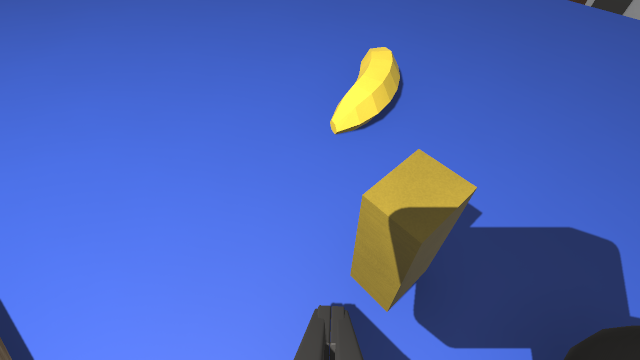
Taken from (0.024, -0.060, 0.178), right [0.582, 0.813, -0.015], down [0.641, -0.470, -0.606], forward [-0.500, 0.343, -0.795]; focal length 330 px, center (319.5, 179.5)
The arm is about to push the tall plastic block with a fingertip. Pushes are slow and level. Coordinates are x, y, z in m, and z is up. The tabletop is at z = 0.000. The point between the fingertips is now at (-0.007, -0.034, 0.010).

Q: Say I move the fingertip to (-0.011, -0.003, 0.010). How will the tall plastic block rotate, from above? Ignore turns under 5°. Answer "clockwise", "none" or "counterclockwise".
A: none

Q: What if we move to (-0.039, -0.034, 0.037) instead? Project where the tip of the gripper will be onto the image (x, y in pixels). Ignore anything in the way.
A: (290, 250)

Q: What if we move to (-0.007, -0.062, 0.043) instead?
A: (272, 348)
